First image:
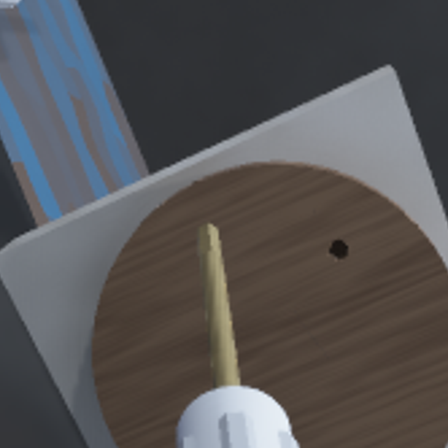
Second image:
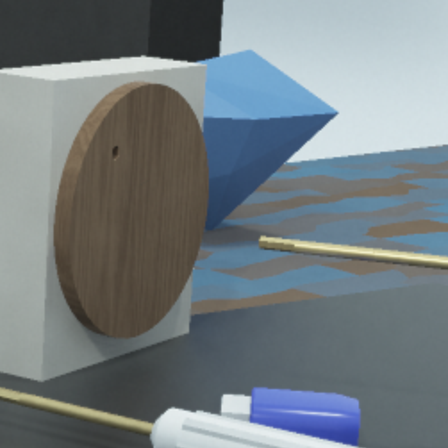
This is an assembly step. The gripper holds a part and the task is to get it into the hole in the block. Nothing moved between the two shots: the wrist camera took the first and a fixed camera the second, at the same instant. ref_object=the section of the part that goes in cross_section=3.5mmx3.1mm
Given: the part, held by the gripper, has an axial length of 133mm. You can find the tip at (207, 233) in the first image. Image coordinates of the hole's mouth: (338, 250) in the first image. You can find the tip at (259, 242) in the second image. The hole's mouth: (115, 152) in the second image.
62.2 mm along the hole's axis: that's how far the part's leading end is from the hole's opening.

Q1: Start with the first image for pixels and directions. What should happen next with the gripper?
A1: Tilt the part's back end 7° left and 15° toward the top of the picture, pivoting on its tip. Move the part 21.3 mm right and 12.9 mm toward the bottom of the picture. Then slide it straight in.

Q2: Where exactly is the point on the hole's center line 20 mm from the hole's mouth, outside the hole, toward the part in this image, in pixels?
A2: (340, 268)

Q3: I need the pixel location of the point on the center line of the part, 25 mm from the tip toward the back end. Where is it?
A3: (217, 310)

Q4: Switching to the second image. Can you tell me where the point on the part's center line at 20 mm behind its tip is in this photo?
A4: (330, 250)

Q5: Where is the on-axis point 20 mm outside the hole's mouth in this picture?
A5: (172, 161)

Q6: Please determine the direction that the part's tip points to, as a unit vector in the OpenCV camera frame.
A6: [-0.97, -0.13, 0.22]

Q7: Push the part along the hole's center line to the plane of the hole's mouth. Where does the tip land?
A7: (75, 209)

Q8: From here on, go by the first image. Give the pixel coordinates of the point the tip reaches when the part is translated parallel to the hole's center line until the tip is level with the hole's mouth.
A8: (230, 181)
